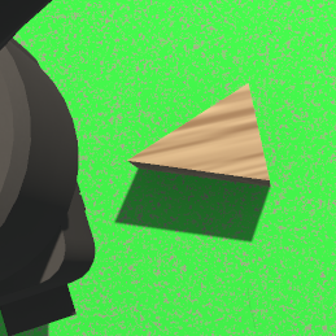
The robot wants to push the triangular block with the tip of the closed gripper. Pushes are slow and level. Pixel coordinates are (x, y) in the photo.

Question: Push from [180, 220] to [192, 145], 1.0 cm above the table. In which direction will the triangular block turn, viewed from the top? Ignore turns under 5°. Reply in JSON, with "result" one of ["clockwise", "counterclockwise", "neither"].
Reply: {"result": "clockwise"}

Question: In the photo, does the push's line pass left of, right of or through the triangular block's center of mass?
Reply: Left of it

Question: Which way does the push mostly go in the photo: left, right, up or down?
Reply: up
